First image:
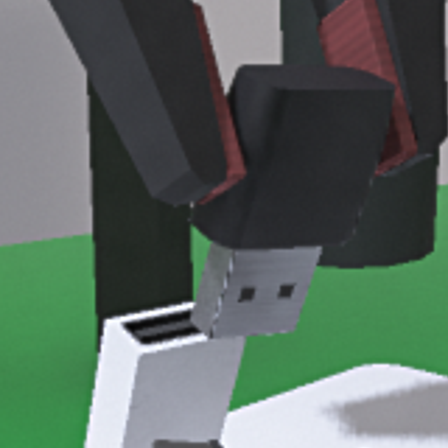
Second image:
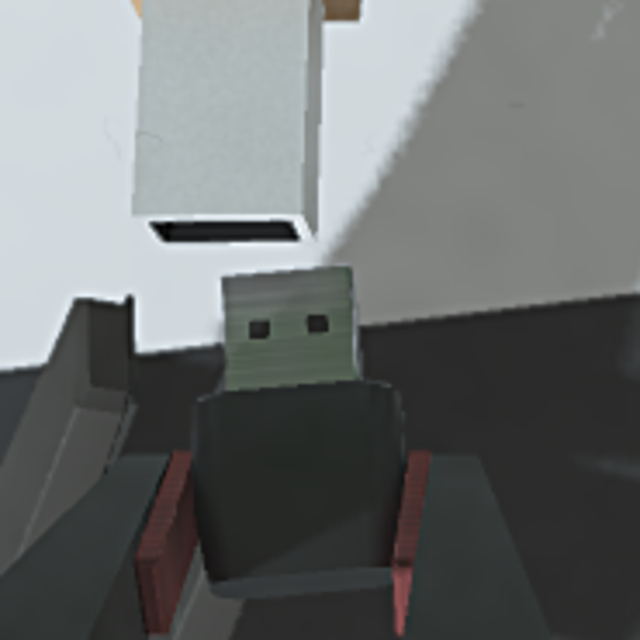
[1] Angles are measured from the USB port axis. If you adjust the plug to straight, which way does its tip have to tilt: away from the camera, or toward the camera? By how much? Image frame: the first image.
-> Away from the camera, 5 degrees
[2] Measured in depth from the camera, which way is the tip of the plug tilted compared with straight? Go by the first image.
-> Toward the camera
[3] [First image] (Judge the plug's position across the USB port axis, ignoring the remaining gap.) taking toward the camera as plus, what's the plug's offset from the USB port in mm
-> +1 mm
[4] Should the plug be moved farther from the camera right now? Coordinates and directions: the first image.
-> Yes
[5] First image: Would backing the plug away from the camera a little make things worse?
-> No
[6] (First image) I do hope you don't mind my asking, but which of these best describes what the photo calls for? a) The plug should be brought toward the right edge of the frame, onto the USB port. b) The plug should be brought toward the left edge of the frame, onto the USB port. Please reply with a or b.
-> b
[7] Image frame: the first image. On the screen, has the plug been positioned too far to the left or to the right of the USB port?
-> It has been positioned too far to the right.
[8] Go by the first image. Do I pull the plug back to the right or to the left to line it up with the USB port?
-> left
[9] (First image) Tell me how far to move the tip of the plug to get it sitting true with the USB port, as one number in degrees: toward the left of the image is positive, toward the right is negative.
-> -3°
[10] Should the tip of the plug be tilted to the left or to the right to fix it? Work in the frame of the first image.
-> The tip should be tilted to the right.
